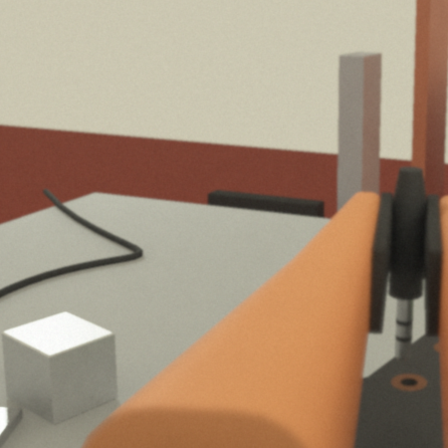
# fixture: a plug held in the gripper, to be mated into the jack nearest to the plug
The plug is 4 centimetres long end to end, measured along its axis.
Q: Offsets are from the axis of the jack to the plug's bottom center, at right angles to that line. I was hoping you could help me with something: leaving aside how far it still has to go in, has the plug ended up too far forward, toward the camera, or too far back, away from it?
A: forward
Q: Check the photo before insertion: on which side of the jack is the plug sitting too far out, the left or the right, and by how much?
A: The left, 1.5 mm
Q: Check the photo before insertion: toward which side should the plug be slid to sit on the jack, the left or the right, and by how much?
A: The right, 1.5 mm
